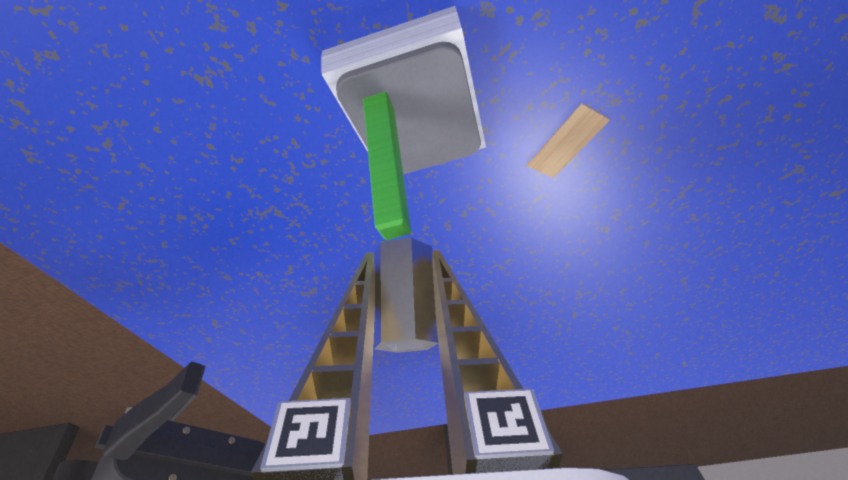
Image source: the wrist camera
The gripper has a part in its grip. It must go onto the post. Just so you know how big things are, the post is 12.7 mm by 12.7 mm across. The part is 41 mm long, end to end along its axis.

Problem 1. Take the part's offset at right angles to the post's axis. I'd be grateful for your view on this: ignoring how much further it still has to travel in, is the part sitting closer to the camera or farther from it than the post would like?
farther
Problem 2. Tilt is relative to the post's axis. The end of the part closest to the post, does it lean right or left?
It leans right.
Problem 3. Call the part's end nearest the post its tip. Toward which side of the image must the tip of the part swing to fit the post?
Left
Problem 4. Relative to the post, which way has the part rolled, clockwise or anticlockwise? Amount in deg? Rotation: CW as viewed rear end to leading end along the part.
2.7° clockwise
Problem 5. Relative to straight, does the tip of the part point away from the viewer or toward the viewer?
toward
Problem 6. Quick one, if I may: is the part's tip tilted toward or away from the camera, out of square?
Toward
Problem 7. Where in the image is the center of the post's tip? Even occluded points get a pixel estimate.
[394, 232]
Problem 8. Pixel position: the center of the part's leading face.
[402, 249]
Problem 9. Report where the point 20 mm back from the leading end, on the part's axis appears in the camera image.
[404, 294]
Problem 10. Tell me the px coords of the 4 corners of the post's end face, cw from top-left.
[377, 229], [402, 223], [409, 235], [386, 240]
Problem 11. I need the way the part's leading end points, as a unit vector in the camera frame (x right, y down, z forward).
[-0.05, -0.90, 0.43]
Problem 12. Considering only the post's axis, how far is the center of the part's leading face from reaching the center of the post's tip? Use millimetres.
5.9 mm
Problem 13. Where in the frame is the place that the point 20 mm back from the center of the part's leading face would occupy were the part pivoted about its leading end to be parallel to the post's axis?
[408, 293]
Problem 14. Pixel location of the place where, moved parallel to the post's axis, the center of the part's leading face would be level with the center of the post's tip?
[401, 237]
